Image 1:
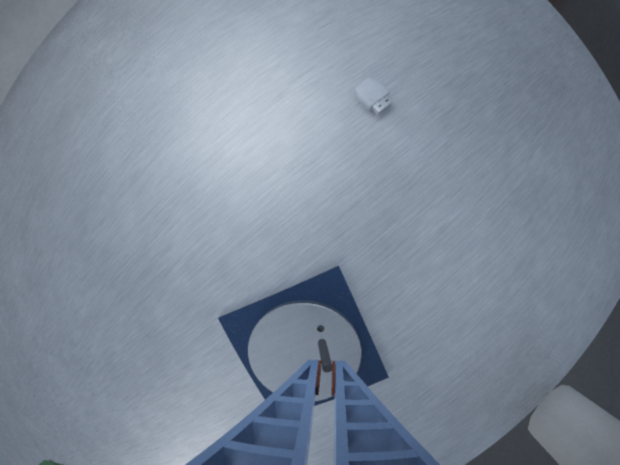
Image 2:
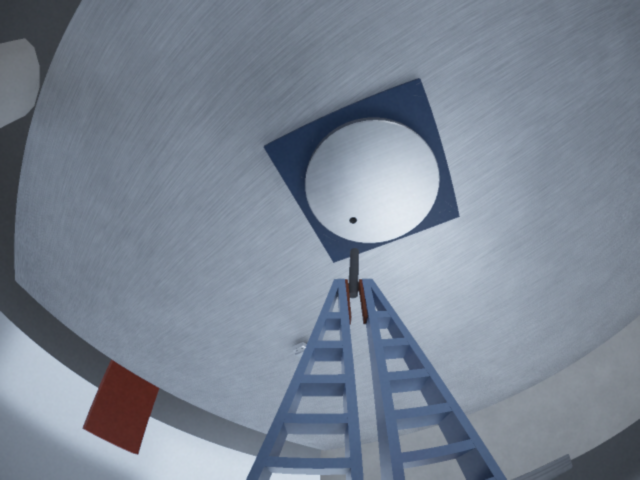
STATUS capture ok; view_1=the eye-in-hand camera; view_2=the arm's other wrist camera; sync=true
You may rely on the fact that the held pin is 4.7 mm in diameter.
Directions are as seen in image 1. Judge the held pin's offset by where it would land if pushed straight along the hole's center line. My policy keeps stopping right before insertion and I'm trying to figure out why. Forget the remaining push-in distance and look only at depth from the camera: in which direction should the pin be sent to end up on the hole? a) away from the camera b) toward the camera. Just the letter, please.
a
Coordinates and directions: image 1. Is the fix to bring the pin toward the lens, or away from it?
Away from the lens, 2 mm.
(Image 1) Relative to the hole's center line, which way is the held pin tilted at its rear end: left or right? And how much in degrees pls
right, 5°
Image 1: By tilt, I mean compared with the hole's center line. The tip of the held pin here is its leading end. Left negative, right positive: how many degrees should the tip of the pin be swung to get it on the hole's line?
5°
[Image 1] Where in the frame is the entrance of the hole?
(320, 328)
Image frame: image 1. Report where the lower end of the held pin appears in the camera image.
(321, 342)
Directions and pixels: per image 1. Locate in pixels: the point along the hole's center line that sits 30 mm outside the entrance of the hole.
(320, 348)
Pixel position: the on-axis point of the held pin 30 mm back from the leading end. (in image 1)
(327, 368)
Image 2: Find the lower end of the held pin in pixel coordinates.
(354, 251)
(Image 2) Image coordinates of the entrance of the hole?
(353, 220)
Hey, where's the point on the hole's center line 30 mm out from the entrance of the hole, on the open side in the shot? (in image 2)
(357, 252)
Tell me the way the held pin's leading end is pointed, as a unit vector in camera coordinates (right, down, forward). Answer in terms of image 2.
[0.12, -0.61, 0.79]
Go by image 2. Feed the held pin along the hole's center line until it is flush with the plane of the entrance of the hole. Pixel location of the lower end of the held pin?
(351, 223)
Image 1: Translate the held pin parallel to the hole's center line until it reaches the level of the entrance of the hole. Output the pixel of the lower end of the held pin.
(322, 325)
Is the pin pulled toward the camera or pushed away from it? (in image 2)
pushed
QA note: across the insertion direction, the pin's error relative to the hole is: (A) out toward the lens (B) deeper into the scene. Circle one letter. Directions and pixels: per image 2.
B
